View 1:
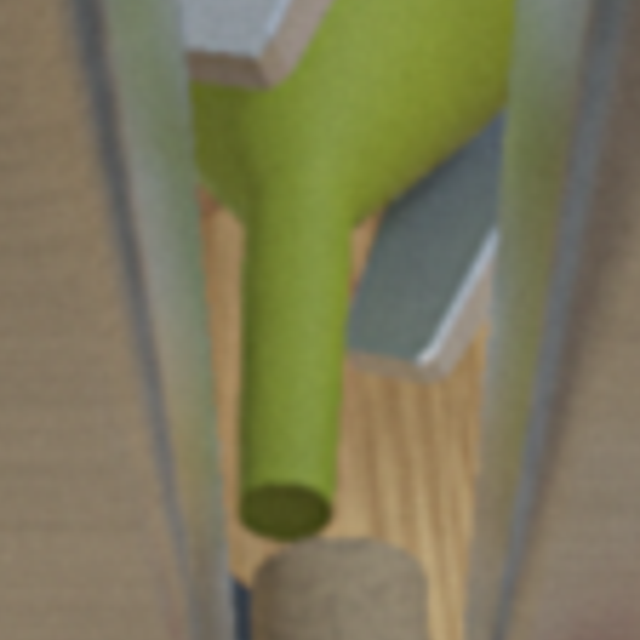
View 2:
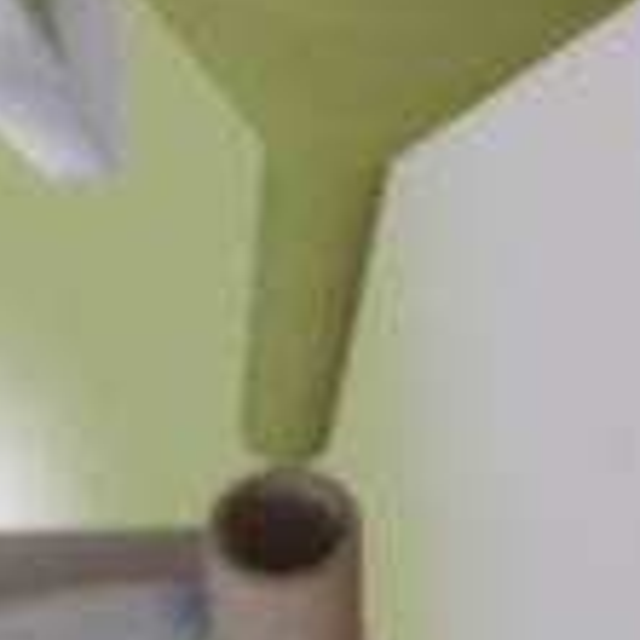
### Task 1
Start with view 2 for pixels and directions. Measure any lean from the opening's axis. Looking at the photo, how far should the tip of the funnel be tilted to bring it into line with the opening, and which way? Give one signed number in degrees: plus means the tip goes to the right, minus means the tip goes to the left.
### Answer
8°
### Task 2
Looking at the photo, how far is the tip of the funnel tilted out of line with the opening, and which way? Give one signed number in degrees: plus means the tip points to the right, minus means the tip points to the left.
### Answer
-8°
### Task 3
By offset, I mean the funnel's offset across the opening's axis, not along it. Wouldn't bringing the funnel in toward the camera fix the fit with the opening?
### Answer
Yes
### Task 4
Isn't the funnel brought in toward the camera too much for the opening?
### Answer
No
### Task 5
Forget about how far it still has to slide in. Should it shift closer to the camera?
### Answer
Yes
